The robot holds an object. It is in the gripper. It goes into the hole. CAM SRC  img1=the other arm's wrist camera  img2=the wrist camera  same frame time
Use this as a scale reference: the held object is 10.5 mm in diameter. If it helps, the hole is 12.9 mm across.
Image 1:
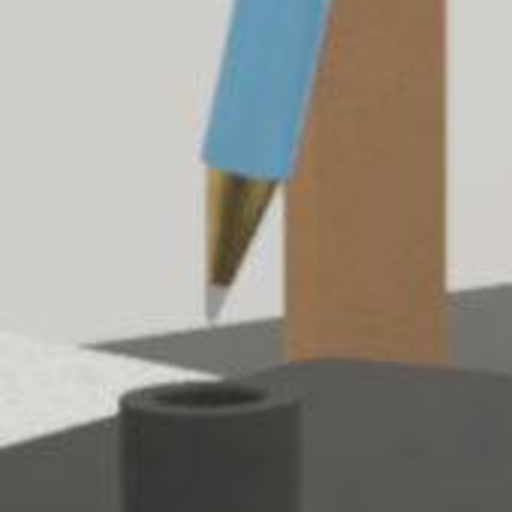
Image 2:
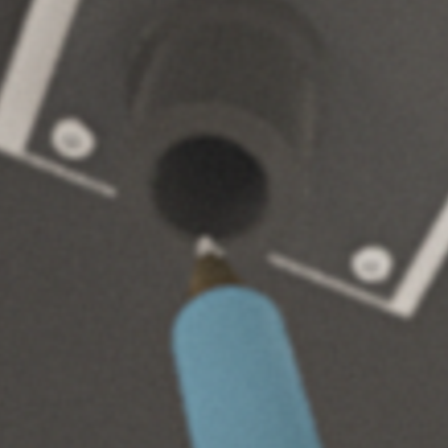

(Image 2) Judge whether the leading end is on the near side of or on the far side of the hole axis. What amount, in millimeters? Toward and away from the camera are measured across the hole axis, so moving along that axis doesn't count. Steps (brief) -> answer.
Image 2: leading end at x=205, y=242, hole at x=209, y=190
Image 1: leading end at x=210, y=322, hole at x=210, y=395
Let g be the gap along the axis, d the offset away from image 2's camera, and s the offset to the right in image 2
s ≈ 0.8 mm
In image 2 it looks 5.4 mm out along the axis: 0.48 g + 0.88 d = 5.4
In image 1 it looks 8.2 mm out along the axis: 0.98 g - 0.17 d - 0.09 s = 8.2
Solving: g = 8.7 mm, d = 1.4 mm
=> 1.4 mm to the far side
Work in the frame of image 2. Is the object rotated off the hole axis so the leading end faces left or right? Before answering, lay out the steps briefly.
Leading end at x=205, y=242
30 mm back along its center line: x=246, y=406
If it were straight, that would be at x=169, y=409
The difference has a component of 74.4 px right
At about 11.23 px/mm, that's 74.4 / 11.23 = 6.6 mm
Its back end leans asin(6.6 / 30) = 13° that way, so its leading end points left
=> Left
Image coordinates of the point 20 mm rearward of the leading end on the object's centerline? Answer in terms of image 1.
x=247, y=151
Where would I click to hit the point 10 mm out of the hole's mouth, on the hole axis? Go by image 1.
x=209, y=308
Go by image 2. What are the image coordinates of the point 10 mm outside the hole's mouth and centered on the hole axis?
x=199, y=236
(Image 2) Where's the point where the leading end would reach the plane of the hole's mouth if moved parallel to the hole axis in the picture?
x=213, y=203
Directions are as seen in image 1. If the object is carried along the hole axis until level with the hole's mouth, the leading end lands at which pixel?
x=210, y=398
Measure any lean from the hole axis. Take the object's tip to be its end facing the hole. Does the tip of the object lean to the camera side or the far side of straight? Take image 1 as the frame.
It leans to the far side, by 3°.
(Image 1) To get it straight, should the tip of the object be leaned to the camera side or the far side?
Lean it 3° to the camera side.
